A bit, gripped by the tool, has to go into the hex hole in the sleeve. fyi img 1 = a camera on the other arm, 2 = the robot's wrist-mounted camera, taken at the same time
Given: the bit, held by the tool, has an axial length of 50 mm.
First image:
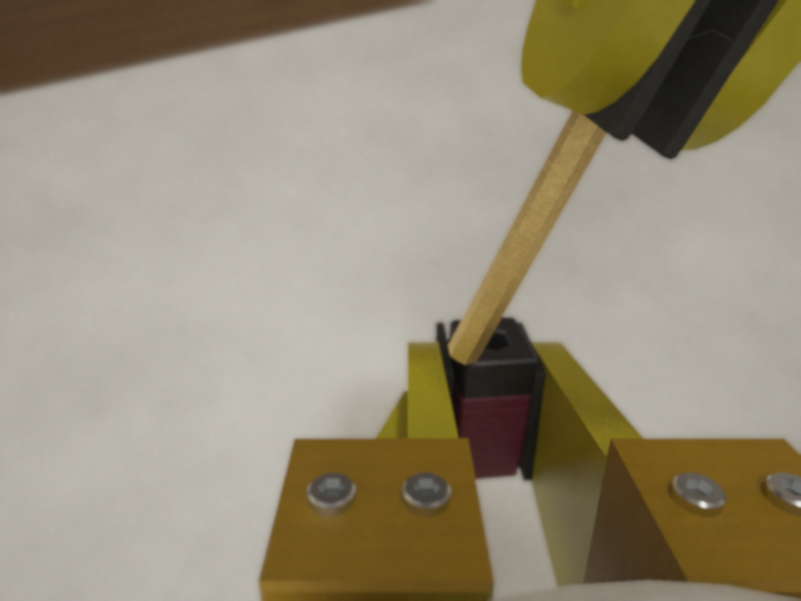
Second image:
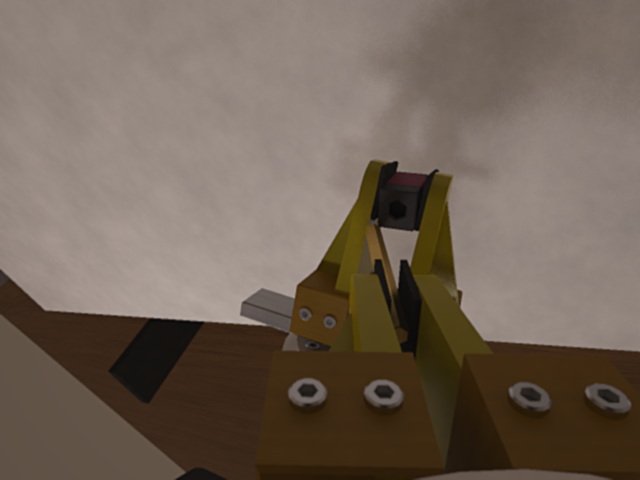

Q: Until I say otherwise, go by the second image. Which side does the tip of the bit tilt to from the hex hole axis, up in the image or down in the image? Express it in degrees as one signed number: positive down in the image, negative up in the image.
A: -3.3
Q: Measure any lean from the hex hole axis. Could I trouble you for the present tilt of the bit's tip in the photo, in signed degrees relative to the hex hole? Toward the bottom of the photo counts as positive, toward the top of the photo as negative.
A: -3.3°
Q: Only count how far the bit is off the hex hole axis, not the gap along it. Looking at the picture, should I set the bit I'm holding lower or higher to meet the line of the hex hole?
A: higher
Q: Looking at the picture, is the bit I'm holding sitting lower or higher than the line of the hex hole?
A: lower
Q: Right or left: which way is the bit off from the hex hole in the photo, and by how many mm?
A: Left, 6.1 mm
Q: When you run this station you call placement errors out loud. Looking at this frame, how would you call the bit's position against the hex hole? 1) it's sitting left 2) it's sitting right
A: 1
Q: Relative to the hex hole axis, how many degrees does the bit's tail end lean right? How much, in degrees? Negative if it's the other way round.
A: +19.4
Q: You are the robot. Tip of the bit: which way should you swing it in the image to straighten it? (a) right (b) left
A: a
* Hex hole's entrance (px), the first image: (491, 338)
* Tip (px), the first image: (461, 355)
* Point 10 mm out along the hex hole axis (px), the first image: (499, 278)
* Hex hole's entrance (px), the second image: (396, 210)
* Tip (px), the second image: (372, 230)
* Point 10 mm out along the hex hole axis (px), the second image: (389, 221)
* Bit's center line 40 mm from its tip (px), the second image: (391, 307)
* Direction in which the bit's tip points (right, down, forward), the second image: [0.02, -0.40, 0.92]
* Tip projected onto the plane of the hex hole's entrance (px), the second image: (374, 228)
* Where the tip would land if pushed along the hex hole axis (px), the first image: (460, 366)
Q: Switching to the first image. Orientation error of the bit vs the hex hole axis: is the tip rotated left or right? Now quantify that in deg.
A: Left, 19.5°
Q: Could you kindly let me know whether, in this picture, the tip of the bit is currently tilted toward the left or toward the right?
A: The tip is tilted toward the left.
